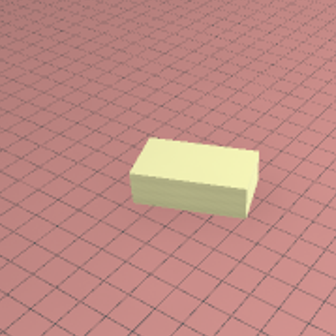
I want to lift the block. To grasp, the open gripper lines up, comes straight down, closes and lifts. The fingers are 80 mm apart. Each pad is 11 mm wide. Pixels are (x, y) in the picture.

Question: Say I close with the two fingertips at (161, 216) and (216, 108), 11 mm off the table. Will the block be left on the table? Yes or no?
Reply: No
